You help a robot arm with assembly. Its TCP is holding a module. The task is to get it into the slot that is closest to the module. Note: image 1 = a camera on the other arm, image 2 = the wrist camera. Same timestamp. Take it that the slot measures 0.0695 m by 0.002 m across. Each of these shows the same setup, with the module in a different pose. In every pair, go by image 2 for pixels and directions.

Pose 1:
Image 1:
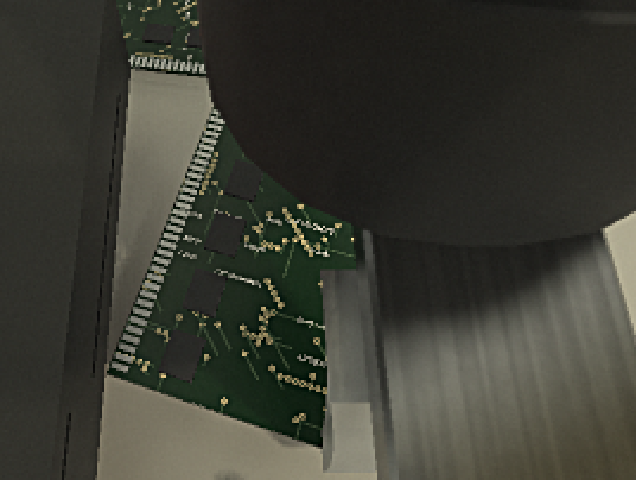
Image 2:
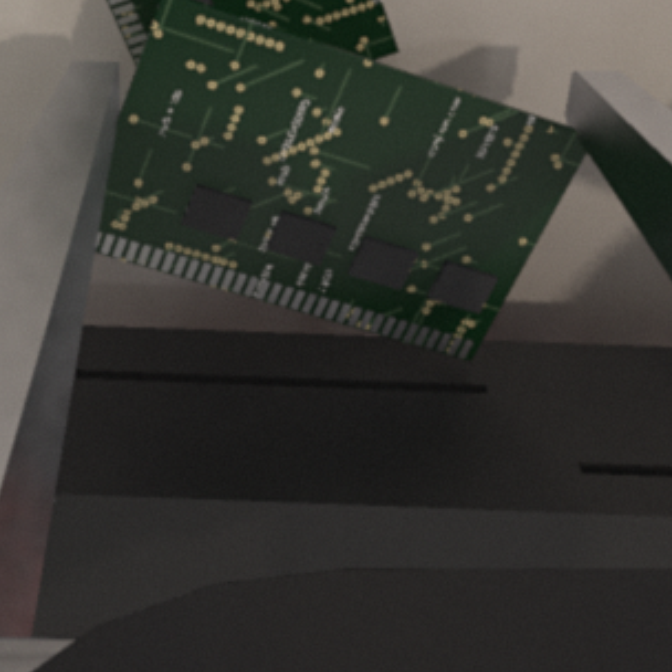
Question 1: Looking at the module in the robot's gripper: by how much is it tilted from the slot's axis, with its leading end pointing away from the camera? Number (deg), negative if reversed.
-3
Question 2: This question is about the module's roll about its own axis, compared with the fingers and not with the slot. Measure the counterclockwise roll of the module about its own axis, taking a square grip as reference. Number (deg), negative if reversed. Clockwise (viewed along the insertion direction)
0
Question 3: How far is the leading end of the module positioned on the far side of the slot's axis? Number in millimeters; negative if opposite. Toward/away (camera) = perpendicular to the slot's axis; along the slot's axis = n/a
3.6
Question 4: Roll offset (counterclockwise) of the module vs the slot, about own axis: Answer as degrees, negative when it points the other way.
2
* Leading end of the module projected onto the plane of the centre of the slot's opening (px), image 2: [273, 365]

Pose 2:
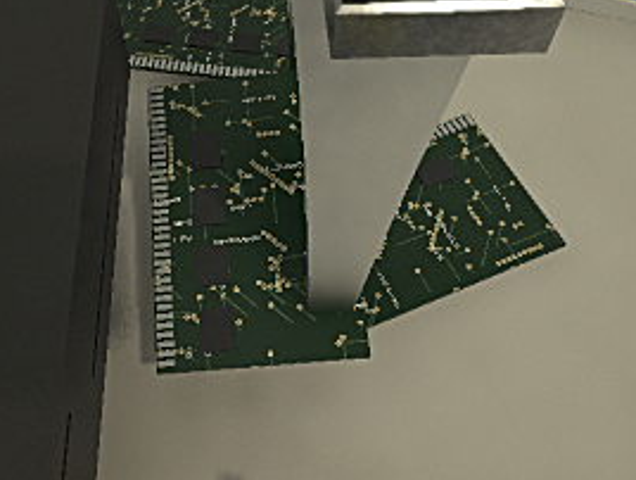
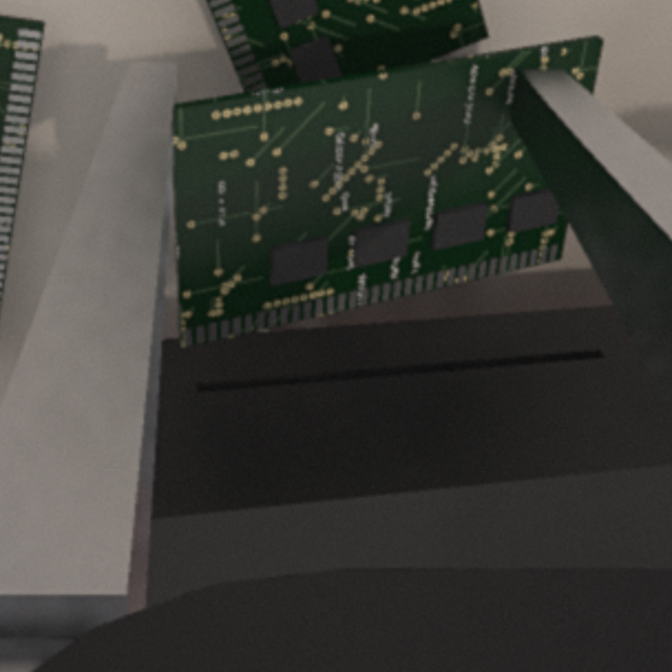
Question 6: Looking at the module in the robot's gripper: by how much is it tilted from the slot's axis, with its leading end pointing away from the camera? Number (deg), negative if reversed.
6
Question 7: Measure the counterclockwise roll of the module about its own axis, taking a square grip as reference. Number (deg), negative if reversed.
15
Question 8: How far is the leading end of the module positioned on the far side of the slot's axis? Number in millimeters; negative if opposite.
5.3
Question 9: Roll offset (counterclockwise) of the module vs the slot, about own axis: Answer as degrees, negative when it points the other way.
9
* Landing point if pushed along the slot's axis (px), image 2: [375, 342]

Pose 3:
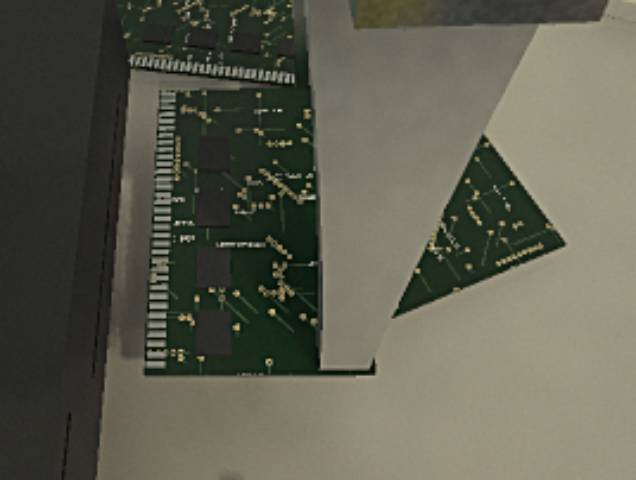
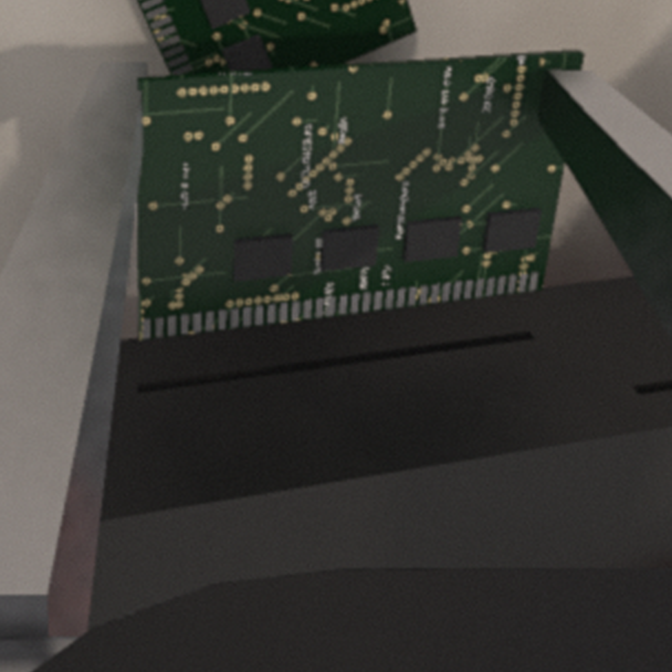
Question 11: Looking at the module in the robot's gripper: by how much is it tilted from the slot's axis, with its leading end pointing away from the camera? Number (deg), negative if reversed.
0
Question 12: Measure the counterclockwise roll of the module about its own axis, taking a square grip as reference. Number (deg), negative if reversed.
11
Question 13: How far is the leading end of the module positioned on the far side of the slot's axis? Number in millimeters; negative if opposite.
0.0
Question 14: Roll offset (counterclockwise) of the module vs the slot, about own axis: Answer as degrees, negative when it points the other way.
0
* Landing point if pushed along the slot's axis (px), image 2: [344, 360]

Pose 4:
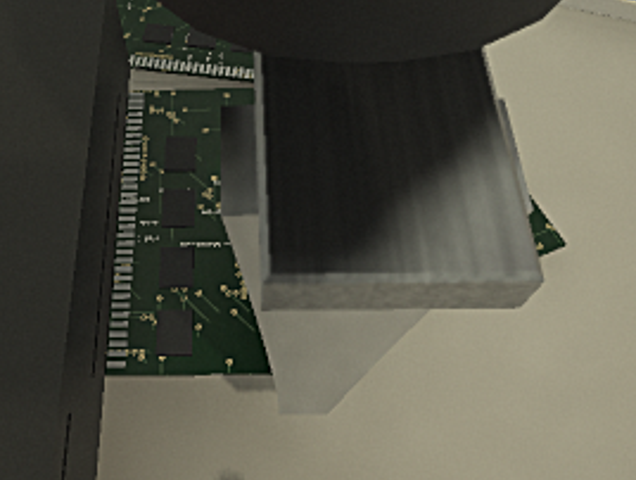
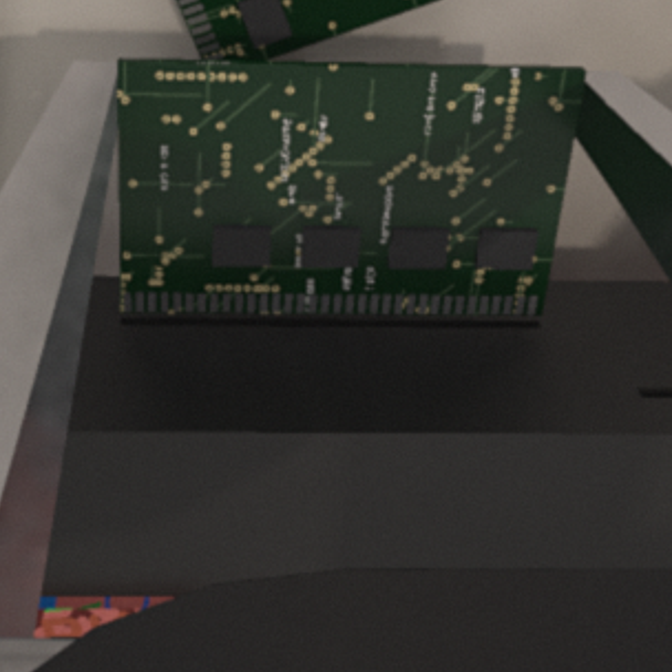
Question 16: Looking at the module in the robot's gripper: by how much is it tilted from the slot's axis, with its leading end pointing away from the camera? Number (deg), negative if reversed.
0
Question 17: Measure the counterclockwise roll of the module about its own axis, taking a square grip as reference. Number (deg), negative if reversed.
0
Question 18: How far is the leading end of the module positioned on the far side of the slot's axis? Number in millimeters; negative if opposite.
-0.1
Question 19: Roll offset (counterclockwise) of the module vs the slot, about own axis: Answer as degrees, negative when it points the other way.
0
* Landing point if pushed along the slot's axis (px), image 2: [331, 323]
